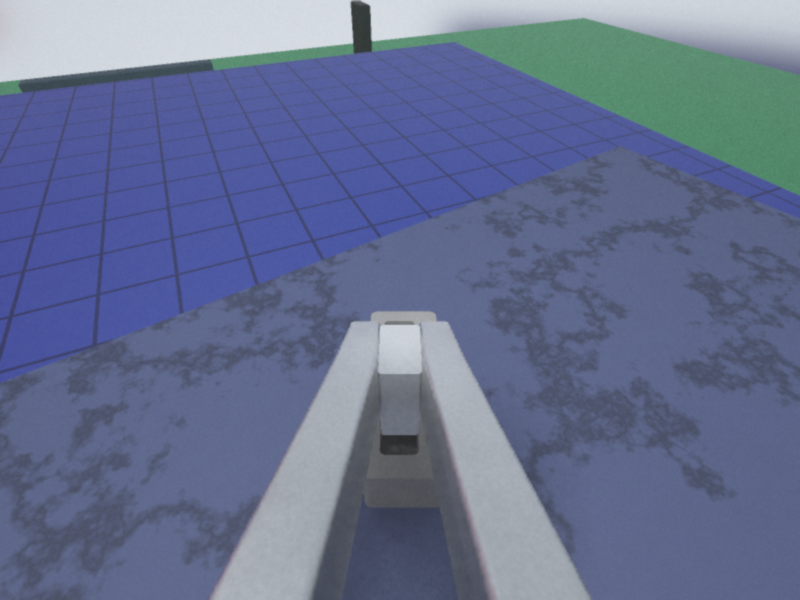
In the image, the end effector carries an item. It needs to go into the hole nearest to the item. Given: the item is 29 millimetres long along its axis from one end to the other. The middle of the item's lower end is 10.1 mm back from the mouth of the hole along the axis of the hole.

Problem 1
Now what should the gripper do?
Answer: It's lined up and straight, so slide it straight in.
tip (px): [400, 410]
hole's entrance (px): [399, 428]
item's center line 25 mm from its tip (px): [400, 358]
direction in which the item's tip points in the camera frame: [0.00, 0.73, 0.68]
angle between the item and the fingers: 71°
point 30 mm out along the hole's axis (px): [399, 371]
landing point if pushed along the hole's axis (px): [399, 427]
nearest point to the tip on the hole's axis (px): [399, 411]
